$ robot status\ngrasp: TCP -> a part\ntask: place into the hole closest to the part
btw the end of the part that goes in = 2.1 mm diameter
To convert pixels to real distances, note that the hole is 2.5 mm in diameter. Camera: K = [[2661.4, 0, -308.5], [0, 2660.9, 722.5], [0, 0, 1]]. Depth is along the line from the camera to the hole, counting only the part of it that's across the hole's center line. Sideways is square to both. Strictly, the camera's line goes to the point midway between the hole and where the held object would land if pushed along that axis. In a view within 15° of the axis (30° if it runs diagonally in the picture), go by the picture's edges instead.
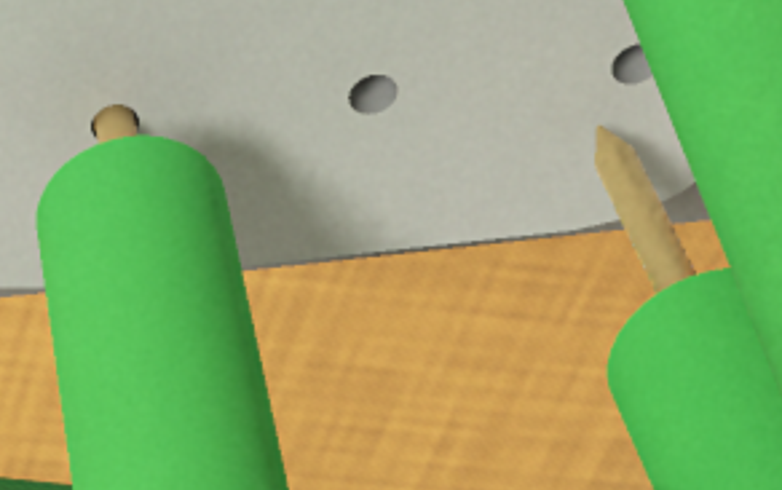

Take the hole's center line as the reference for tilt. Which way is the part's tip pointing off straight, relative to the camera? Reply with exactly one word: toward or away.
away

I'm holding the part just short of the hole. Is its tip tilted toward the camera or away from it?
Away from the camera.

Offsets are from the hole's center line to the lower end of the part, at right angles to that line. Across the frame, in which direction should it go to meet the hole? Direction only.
right

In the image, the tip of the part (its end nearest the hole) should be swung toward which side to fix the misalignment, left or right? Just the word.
right

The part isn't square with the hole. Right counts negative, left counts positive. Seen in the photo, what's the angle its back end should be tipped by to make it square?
3.4°

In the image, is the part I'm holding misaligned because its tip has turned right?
No

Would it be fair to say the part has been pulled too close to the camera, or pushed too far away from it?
pushed
